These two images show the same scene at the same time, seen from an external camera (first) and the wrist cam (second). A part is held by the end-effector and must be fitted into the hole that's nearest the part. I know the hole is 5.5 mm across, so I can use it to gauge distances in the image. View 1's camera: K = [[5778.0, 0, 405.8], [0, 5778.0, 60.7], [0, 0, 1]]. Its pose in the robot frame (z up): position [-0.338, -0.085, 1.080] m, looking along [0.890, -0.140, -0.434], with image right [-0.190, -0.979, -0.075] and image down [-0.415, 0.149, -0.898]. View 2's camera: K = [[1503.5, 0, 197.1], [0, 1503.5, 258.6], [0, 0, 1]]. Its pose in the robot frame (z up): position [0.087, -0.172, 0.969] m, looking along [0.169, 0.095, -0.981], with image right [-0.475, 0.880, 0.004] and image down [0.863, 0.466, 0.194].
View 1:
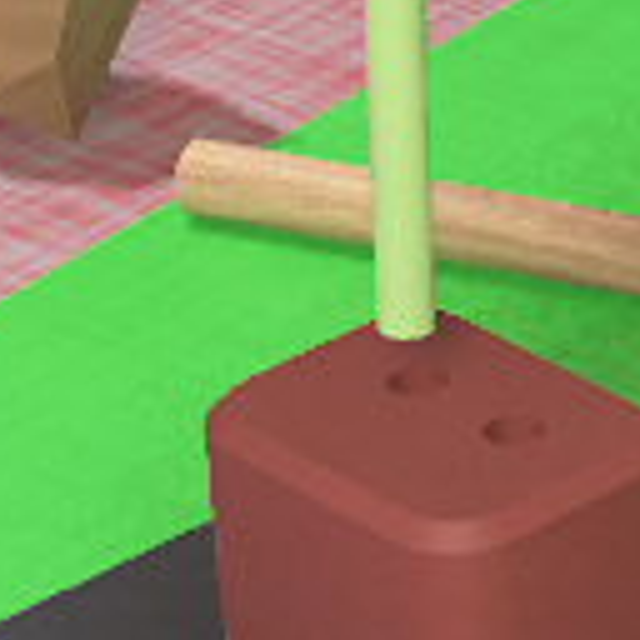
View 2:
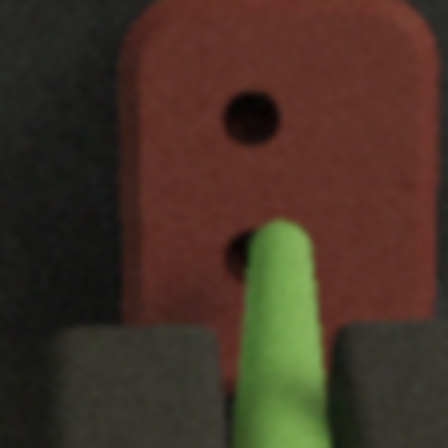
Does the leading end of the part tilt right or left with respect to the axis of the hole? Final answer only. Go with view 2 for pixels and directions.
Right

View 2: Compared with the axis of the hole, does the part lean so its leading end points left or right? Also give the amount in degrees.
Right, 3°

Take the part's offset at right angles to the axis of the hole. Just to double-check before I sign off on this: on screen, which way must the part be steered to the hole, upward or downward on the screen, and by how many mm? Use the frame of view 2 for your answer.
Downward, 2.0 mm

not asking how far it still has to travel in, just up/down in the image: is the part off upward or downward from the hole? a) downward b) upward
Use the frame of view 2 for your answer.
b
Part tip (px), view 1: (406, 325)
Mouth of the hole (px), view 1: (417, 380)
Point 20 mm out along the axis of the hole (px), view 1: (400, 181)
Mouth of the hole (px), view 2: (252, 257)
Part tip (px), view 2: (280, 251)
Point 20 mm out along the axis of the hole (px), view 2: (261, 305)
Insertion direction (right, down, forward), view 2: [0.00, -0.19, 0.98]
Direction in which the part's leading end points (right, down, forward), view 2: [0.05, -0.20, 0.98]
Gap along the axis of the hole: 7.2 mm
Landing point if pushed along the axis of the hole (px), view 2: (275, 236)
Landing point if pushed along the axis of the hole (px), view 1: (412, 397)

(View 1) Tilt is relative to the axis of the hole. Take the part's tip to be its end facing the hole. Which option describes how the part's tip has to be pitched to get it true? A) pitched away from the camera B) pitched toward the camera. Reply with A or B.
A

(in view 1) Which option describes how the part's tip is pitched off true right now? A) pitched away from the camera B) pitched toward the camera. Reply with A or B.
B
